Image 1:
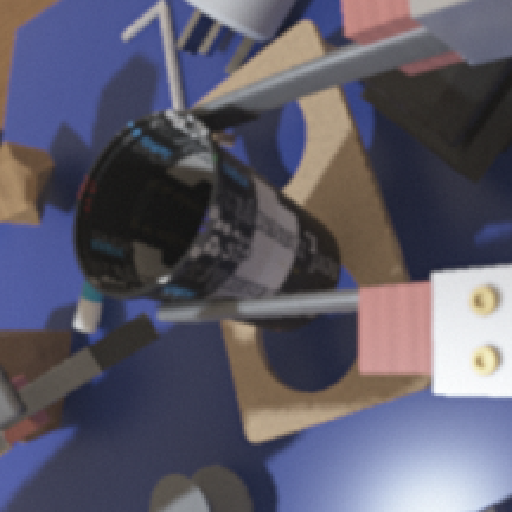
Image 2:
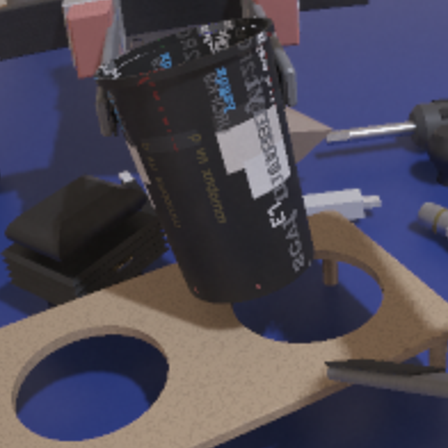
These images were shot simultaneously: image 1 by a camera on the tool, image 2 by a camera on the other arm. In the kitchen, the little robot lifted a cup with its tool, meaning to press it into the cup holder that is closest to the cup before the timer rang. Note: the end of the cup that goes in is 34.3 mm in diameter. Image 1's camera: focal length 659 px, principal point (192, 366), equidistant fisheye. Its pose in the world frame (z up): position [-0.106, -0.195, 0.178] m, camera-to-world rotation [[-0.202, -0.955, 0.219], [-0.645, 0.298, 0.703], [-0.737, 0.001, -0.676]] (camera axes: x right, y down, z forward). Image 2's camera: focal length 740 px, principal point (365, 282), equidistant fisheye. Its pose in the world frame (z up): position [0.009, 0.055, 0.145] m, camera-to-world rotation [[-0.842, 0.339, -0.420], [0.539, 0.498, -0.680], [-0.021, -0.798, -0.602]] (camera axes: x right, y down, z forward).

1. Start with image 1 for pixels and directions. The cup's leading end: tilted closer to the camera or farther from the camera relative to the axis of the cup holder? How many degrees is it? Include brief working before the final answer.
Leading end at (287, 272)
50 mm back along its center line: (168, 215)
If it were straight, that would be at (147, 250)
The difference has a component of 14.2 px closer to the camera
At about 2.79 px/mm, that's 14.2 / 2.79 = 5.1 mm
Its rear end leans asin(5.1 / 50) = 6° that way, so its leading end points farther from the camera
Final answer: Farther, 6 degrees
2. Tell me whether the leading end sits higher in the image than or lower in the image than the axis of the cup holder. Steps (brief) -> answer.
Leading end at (287, 272), cup holder at (306, 323)
Gap along the axis ≈ 10.8 mm
Pushed straight in, it lands at (310, 276)
Its miss has a component of 47.7 px up in the image
Scale that way ≈ 3.41 px/mm
Offset = 47.7 / 3.41 = 14.0 mm
Final answer: Higher
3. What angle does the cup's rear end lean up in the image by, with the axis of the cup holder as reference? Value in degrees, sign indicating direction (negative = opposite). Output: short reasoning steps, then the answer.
Leading end at (287, 272)
50 mm back along its center line: (168, 215)
If it were straight, that would be at (147, 250)
The difference has a component of 36.6 px up in the image
At about 4.4 px/mm, that's 36.6 / 4.4 = 8.3 mm
Its rear end leans asin(8.3 / 50) = 10° that way, so its leading end points down in the image
Final answer: 10
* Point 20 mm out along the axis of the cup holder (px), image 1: (261, 320)
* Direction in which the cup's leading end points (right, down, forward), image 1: [0.64, 0.15, 0.76]
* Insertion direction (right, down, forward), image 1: [0.74, 0.00, 0.68]
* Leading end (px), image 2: (250, 265)
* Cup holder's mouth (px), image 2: (306, 292)
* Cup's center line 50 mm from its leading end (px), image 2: (194, 84)
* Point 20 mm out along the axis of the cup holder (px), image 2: (301, 230)
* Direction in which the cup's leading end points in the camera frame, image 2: [0.20, 0.83, 0.52]
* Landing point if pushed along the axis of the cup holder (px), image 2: (255, 298)
